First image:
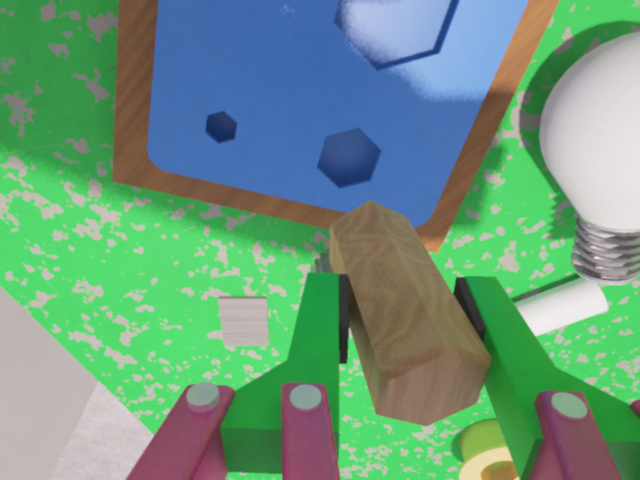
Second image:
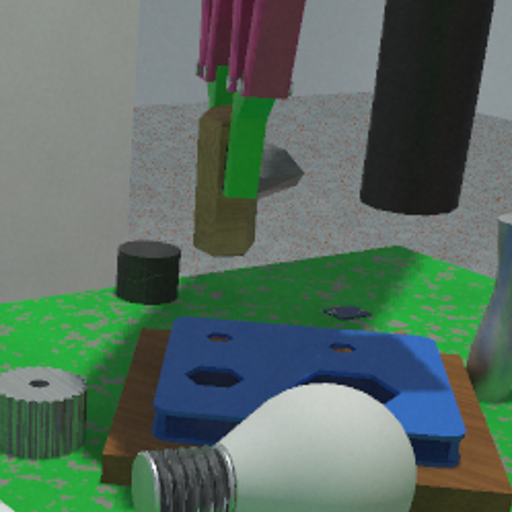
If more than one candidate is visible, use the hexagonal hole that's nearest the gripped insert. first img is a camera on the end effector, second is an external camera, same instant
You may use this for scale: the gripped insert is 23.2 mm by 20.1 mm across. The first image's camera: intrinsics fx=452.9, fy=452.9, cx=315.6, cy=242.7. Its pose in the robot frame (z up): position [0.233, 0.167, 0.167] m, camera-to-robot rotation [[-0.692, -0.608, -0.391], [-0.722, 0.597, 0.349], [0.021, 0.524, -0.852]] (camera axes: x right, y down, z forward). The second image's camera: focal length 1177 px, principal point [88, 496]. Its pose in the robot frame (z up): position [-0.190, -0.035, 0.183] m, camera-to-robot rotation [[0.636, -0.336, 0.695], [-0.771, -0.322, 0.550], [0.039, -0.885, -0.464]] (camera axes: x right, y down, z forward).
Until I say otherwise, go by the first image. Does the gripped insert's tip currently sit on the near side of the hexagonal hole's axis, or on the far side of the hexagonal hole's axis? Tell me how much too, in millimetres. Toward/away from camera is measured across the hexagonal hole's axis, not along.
far side, 1.3 mm
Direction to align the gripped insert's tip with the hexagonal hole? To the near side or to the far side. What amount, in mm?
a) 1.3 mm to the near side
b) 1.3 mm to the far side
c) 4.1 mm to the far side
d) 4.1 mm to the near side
a
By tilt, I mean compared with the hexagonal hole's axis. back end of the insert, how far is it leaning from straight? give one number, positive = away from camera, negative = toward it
+6°
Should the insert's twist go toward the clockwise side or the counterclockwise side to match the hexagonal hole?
clockwise
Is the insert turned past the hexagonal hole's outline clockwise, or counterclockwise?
counterclockwise
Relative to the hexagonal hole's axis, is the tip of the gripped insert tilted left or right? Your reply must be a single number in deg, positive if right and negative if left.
-7
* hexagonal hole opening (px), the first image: [348, 159]
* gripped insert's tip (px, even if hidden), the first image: [366, 235]
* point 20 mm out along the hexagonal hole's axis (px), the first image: [354, 181]
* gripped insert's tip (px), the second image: [223, 247]
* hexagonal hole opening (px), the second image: [214, 376]
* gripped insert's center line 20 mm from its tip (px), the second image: [226, 195]
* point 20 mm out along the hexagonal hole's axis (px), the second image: [218, 328]
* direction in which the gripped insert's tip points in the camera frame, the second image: [0.01, 0.81, 0.58]
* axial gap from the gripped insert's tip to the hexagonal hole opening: 52.2 mm
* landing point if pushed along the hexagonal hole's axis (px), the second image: [211, 376]
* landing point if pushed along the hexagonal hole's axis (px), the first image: [349, 162]
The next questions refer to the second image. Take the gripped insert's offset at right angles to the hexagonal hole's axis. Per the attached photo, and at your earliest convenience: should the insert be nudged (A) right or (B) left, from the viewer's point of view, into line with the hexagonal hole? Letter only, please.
A
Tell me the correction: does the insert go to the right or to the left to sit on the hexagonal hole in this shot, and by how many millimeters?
To the right, 1.1 millimeters
